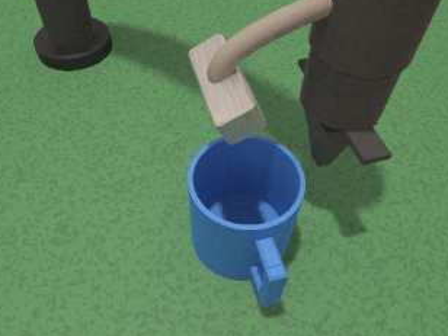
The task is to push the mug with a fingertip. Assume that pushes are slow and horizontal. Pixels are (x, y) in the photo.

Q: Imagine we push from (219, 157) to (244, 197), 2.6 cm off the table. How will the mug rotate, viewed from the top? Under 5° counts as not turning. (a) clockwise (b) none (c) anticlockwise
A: a
